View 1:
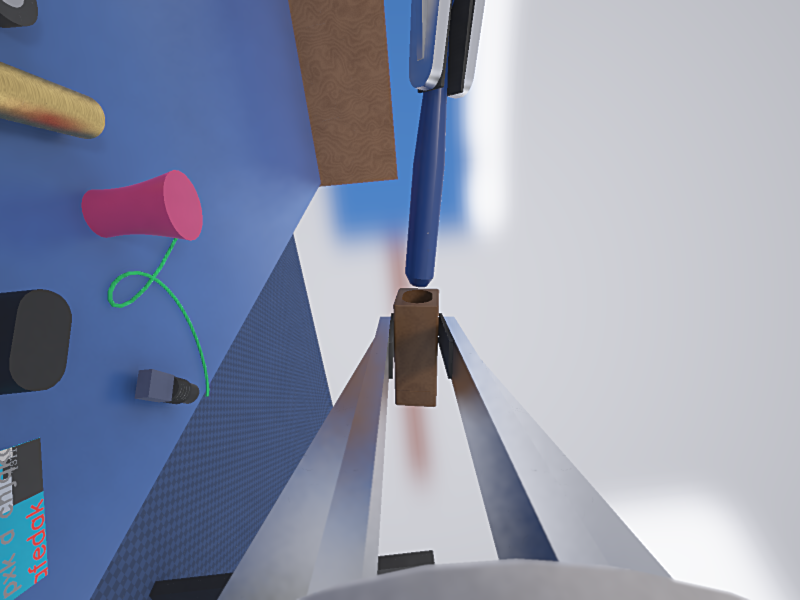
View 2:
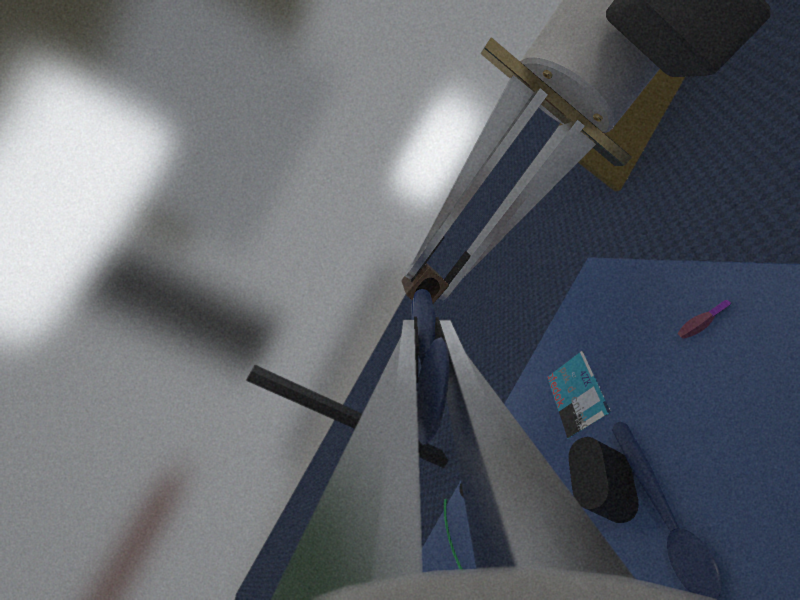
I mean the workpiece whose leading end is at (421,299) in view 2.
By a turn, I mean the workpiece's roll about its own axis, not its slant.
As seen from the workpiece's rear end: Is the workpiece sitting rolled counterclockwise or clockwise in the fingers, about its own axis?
Clockwise
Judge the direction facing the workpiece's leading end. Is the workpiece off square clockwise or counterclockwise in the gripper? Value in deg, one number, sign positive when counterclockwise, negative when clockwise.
15.7
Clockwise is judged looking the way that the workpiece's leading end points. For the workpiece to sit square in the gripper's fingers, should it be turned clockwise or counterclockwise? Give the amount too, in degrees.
Counterclockwise, 15.7 deg
